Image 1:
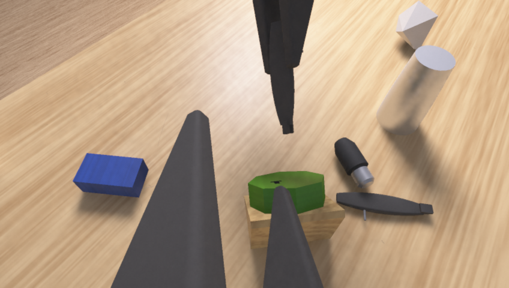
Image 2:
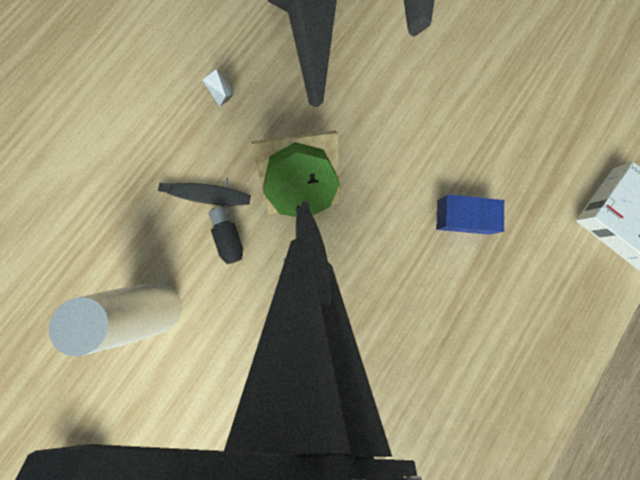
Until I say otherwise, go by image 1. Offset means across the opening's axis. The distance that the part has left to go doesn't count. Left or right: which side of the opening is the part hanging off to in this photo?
right
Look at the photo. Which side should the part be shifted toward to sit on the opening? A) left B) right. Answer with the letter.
A
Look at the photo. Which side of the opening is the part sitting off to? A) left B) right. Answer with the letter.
B
